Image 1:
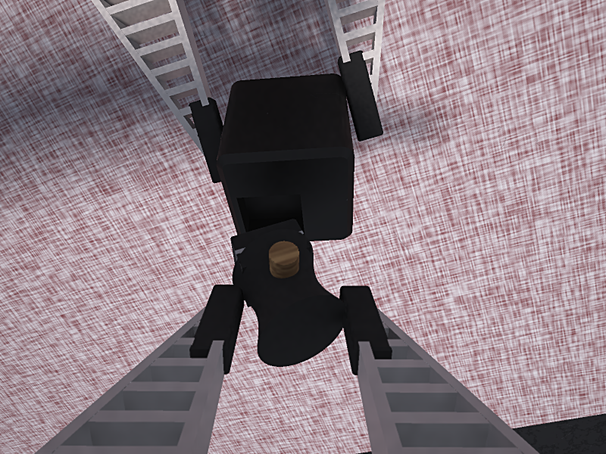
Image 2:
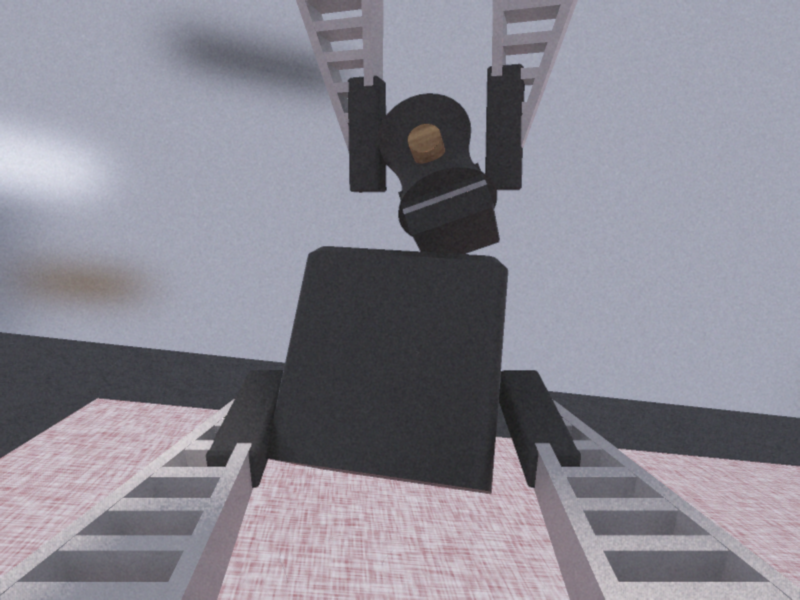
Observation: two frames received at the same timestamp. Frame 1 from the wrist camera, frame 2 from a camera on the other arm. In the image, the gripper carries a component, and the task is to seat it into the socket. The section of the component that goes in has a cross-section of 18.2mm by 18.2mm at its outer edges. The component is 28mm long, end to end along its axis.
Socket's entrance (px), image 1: (272, 217)
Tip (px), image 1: (264, 248)
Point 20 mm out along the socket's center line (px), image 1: (269, 272)
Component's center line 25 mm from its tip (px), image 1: (298, 322)
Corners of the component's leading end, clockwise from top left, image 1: (231, 236), (293, 218), (292, 257), (237, 275)
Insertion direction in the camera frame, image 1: [0.00, -0.75, 0.66]
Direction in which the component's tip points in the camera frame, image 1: [-0.38, -0.68, 0.62]
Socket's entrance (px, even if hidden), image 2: (445, 295)
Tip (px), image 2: (458, 239)
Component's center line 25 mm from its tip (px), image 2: (428, 150)
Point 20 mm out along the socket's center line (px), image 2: (455, 213)
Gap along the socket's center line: 13 mm
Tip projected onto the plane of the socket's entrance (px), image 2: (452, 293)
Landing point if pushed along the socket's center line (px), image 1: (266, 214)
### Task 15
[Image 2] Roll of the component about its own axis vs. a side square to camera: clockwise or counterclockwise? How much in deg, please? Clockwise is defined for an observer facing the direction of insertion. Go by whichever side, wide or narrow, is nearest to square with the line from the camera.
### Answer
0°
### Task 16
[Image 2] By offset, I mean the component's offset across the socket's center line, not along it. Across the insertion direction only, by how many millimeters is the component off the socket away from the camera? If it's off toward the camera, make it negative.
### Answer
-2 mm
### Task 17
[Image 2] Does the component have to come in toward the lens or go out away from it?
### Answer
out
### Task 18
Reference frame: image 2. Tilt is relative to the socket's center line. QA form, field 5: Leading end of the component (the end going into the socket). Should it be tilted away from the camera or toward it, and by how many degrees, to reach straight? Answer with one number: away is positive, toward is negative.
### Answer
3°
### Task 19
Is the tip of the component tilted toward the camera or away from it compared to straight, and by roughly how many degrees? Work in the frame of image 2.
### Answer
Toward the camera, 3°
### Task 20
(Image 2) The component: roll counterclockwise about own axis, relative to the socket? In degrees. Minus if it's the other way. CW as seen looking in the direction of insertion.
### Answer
-6
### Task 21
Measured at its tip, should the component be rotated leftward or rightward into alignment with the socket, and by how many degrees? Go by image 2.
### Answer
Leftward, 22°
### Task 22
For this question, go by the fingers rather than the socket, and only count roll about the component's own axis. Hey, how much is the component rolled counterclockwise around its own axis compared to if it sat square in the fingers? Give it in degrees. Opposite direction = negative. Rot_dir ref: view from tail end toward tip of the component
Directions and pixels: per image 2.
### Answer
0
